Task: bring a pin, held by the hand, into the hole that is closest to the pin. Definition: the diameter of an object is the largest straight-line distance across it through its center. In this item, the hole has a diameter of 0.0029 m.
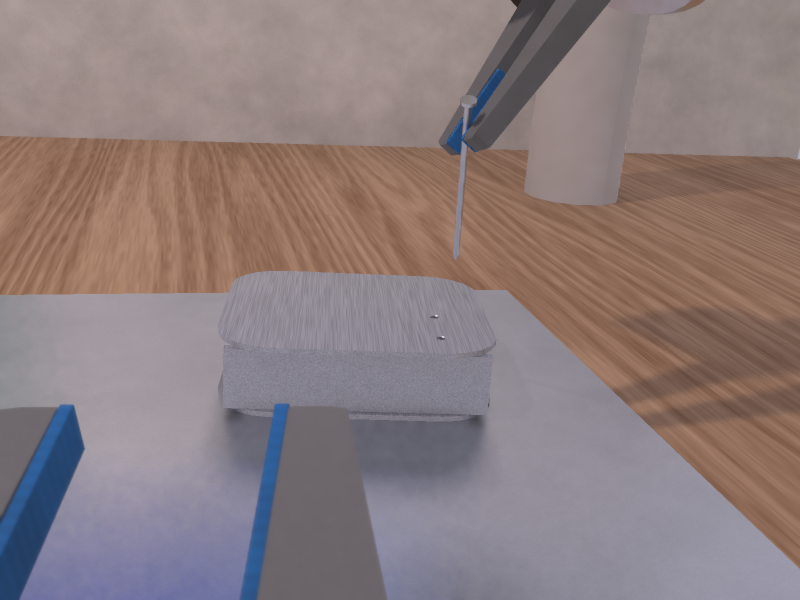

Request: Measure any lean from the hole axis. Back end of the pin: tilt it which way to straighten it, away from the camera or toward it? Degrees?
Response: Away from the camera, 28°
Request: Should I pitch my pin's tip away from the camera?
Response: No.
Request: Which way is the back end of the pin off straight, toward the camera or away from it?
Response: Toward the camera, by 28°.
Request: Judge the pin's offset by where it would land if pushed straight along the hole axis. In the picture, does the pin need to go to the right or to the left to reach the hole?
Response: It needs to go to the left.
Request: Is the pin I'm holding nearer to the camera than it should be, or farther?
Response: It's nearer than it should be.
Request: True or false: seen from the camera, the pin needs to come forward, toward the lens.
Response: False
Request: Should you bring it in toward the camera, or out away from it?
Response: Out away from it
